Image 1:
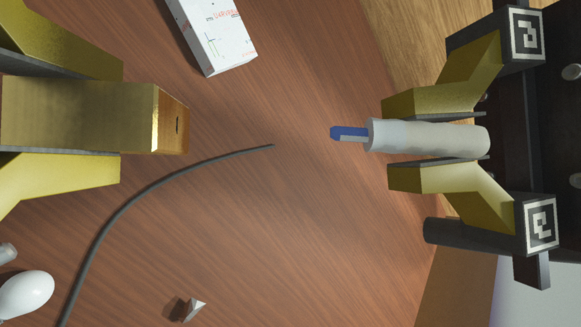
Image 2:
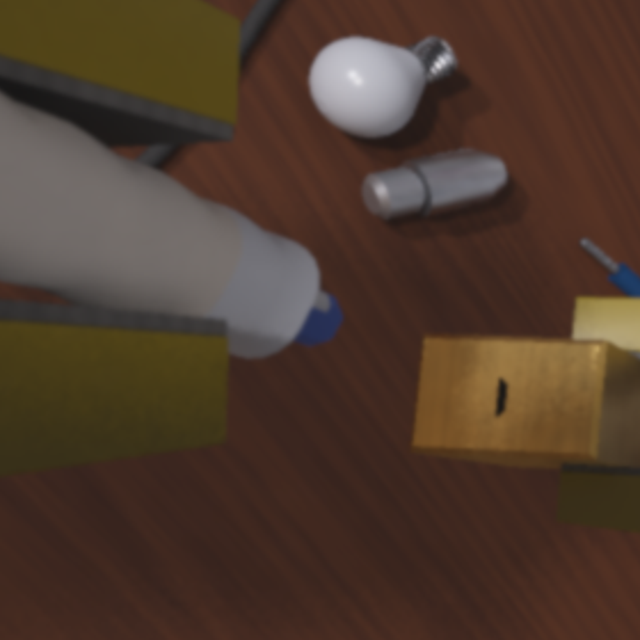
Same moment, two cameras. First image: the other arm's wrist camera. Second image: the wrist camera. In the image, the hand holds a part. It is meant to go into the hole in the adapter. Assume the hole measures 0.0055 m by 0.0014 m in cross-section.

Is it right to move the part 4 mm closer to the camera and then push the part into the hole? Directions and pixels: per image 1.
Not yet. That move goes the wrong way. Swing the part's tail end 3° farther from the camera, pivoting on its tip. Twist it 20° counterclockwise, as seen from its tail end. Shift the part 4 mm farther from the camera. Then slide it straight in.
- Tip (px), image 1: (330, 132)
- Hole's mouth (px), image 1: (176, 125)
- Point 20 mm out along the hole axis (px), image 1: (246, 127)
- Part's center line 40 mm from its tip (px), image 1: (463, 141)
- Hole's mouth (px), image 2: (501, 397)
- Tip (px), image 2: (335, 327)
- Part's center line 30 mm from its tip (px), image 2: (64, 215)
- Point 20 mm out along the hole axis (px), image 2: (425, 375)
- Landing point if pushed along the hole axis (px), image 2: (534, 392)
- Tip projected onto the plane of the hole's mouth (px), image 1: (171, 125)
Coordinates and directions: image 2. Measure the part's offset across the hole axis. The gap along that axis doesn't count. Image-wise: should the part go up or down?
Down
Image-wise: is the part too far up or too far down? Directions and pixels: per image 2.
Too far up
